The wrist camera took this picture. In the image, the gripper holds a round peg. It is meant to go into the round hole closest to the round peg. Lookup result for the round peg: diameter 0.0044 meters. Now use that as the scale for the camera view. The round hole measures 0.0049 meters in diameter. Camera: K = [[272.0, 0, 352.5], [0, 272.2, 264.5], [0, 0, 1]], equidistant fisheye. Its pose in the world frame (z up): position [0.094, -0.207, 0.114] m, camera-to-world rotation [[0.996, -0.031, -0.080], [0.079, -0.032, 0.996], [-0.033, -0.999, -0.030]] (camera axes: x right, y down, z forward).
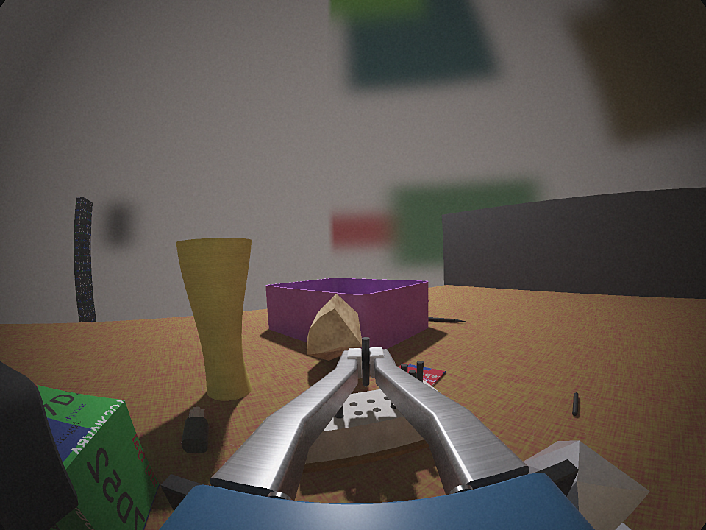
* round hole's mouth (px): [370, 401]
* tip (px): [365, 386]
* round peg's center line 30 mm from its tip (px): [365, 340]
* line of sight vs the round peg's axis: 60°
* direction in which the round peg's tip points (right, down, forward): [0.02, 1.00, 0.08]

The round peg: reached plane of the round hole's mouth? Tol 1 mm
no
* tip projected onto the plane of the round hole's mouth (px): [366, 402]
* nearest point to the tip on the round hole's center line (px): [370, 384]
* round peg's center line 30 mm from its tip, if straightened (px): [364, 339]

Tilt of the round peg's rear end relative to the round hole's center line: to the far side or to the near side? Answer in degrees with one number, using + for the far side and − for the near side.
-3

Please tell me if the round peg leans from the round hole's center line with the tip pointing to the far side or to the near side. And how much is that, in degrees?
far side, 3°

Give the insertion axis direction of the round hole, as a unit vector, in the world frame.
[0.00, 0.00, -1.00]

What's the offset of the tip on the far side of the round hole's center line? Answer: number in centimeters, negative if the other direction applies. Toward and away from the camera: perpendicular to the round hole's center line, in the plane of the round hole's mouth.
-0.18

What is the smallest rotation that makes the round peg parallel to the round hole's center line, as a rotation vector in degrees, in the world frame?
[-3, -1, 0]

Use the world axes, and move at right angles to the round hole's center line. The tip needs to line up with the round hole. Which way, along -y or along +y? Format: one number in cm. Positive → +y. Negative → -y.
+0.19

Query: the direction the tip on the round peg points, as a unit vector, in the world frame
[-0.02, 0.05, -1.00]
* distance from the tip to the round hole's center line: 0.34 cm
